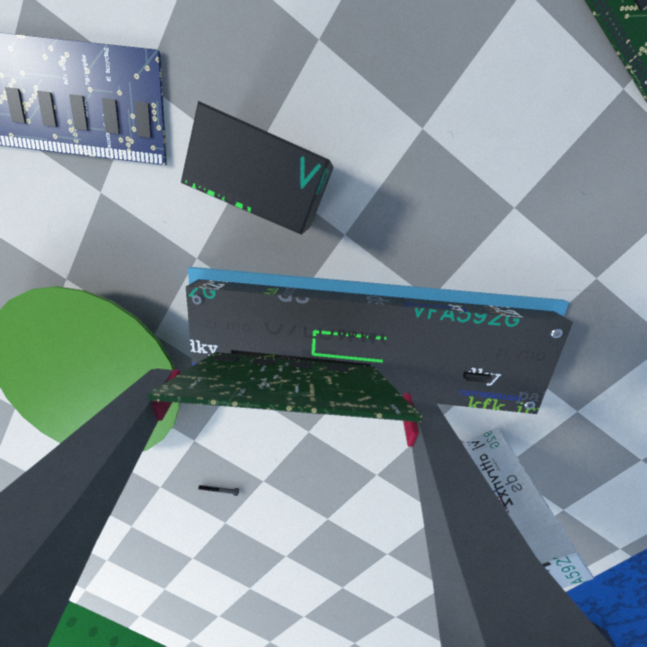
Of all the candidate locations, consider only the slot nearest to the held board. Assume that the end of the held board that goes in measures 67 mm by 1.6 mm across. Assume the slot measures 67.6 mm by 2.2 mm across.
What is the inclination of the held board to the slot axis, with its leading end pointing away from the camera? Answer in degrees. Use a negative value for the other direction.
+18
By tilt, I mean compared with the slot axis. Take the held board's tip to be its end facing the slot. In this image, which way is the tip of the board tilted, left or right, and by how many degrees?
Left, 2 degrees
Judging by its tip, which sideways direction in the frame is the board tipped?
Left
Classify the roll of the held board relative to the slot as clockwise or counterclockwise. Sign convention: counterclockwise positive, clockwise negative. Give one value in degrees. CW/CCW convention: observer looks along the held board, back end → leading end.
-1
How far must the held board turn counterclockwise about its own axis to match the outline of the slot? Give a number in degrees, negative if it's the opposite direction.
+1
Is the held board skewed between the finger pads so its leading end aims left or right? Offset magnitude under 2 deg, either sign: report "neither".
Left
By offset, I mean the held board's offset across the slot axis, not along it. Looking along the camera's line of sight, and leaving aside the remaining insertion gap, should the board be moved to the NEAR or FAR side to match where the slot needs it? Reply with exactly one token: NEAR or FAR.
FAR
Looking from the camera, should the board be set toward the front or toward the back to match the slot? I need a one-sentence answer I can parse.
It should be set toward the back.
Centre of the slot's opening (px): (300, 359)
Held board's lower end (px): (295, 360)
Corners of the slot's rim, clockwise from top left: (232, 350), (369, 364), (369, 368), (232, 354)
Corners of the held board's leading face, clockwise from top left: (217, 352), (370, 365), (370, 369), (217, 355)
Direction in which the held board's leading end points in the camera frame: [-0.04, -0.08, 1.00]
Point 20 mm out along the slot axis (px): (293, 381)
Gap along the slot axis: 17.3 mm
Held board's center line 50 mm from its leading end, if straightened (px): (267, 447)
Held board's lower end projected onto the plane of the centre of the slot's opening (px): (300, 343)
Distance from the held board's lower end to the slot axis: 8.5 mm
